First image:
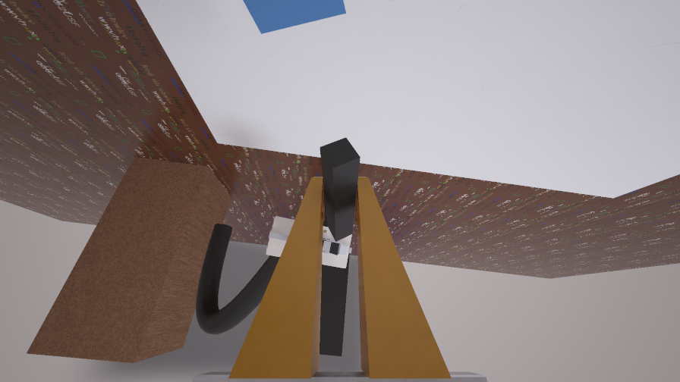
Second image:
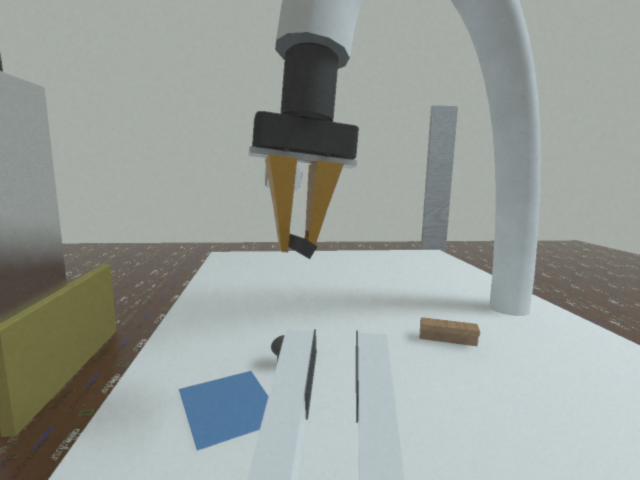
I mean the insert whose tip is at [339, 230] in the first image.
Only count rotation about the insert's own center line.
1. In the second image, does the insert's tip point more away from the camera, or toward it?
Toward
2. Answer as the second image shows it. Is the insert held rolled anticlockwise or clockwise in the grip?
Clockwise
